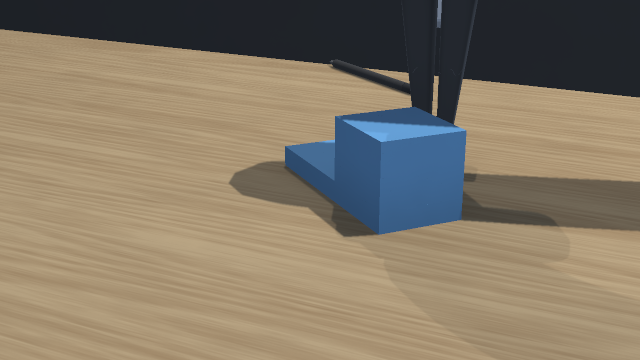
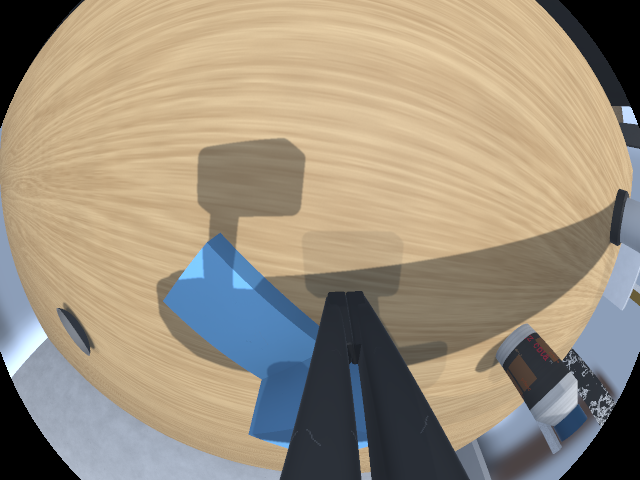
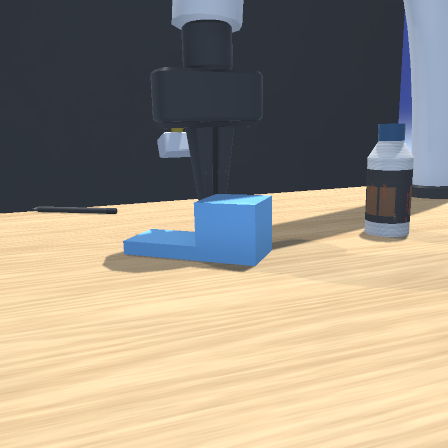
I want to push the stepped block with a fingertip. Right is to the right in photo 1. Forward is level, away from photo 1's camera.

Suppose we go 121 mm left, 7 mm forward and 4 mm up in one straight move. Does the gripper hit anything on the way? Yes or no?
Yes
